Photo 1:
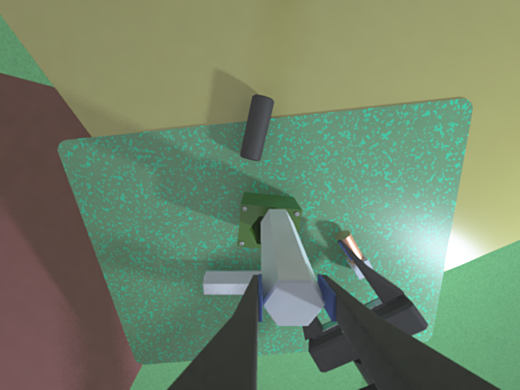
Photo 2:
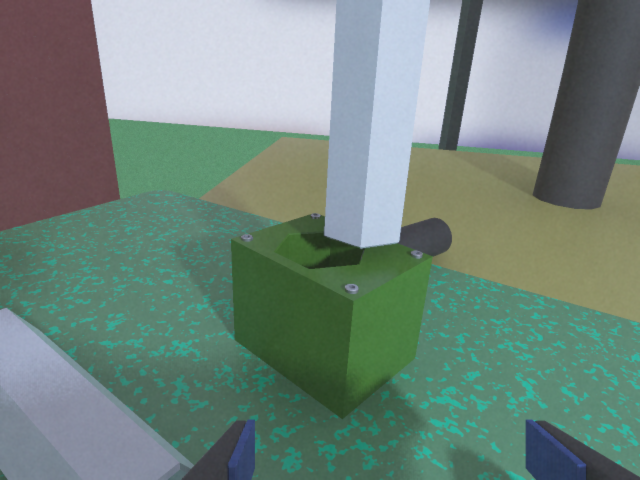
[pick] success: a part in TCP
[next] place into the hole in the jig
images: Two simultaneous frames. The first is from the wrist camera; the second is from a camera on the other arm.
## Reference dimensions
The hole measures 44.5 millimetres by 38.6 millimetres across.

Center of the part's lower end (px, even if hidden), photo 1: (276, 222)
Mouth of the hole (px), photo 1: (266, 231)
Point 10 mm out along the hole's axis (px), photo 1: (266, 234)
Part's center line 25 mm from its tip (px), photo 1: (278, 231)
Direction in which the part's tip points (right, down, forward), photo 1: [0.00, -0.27, 0.96]
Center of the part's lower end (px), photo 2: (361, 233)
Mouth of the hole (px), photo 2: (321, 247)
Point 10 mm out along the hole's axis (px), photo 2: (322, 228)
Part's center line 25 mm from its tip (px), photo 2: (366, 182)
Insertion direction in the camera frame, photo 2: [-0.05, 0.91, 0.41]
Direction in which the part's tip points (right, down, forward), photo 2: [-0.05, 0.91, 0.40]
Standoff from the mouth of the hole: 0.0065 m
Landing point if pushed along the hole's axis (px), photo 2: (360, 245)
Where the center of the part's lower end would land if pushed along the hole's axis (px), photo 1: (276, 219)
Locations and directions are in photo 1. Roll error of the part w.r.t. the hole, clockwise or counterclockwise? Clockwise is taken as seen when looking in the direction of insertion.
Counterclockwise
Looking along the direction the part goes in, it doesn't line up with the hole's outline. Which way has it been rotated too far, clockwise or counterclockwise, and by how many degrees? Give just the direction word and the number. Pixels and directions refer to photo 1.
counterclockwise 6
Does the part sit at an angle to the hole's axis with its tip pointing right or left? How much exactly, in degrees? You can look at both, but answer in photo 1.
0 degrees
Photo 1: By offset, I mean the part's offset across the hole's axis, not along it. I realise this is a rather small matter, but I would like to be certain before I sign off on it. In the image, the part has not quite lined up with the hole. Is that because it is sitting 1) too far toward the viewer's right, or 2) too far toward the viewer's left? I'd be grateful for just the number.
1
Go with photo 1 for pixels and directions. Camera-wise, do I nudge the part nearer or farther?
farther
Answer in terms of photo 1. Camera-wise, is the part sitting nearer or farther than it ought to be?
nearer
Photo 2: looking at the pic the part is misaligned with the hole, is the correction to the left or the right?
to the left
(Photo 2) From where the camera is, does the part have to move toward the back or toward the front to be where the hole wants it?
front
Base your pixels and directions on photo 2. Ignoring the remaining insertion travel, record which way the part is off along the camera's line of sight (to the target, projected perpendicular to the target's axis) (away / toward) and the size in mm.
Away, 6.2 mm
